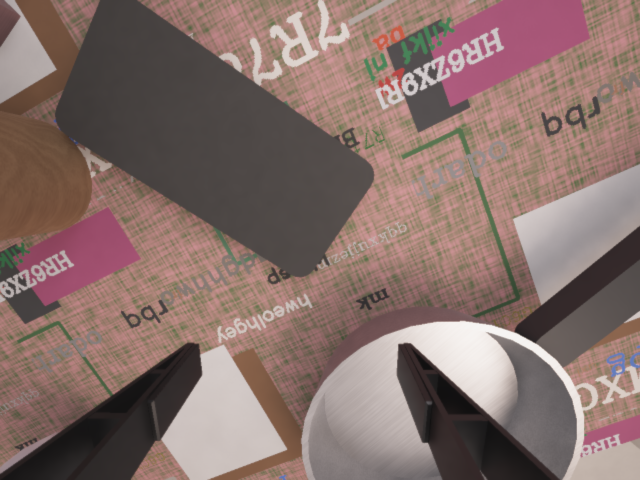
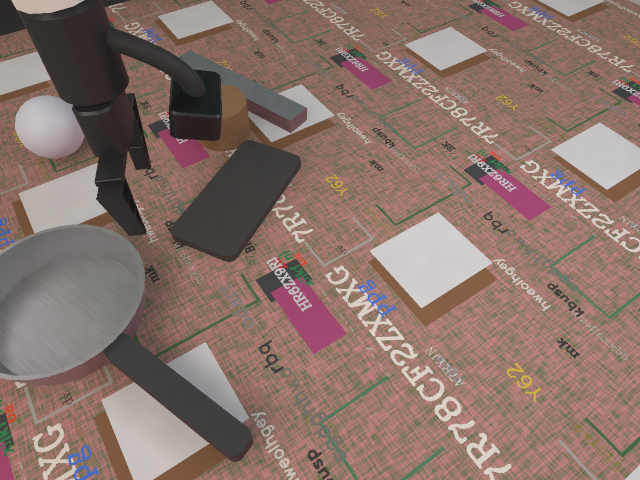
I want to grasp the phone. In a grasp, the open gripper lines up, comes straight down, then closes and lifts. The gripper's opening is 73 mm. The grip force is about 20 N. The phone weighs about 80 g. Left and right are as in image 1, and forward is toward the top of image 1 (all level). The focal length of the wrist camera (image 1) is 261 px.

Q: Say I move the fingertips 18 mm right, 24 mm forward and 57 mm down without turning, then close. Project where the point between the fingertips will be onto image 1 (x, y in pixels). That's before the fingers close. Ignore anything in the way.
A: (339, 255)

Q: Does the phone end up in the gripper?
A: No.

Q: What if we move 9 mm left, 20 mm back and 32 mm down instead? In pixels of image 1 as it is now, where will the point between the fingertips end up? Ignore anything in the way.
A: (287, 352)

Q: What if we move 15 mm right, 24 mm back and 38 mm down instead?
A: (334, 352)

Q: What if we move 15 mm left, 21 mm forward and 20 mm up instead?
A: (237, 337)
